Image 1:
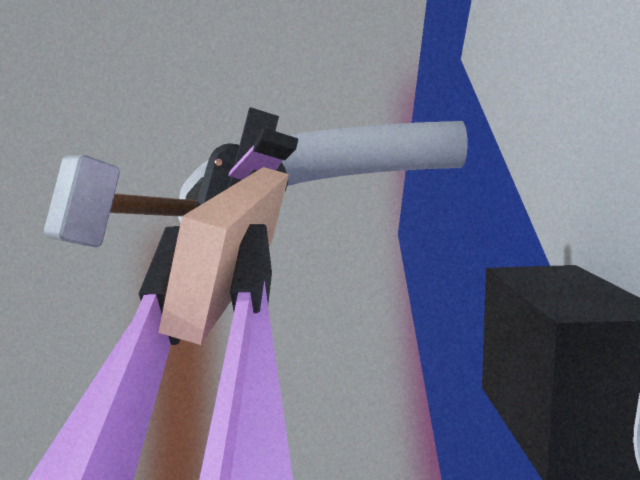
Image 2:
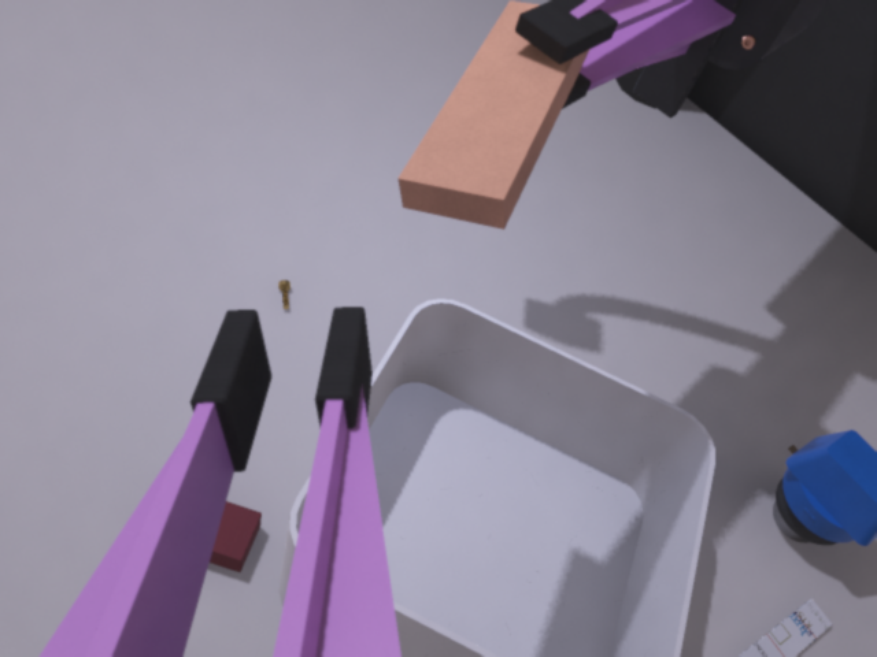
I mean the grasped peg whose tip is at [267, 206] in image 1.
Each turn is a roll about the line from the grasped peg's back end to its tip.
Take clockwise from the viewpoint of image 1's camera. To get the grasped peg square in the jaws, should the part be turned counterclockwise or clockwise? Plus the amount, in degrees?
counterclockwise, 16.8 degrees
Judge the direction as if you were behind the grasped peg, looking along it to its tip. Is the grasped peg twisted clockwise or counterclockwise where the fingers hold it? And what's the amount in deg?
clockwise, 16.8 degrees
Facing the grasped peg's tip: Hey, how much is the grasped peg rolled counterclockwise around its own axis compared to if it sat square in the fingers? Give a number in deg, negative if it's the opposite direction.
16.8
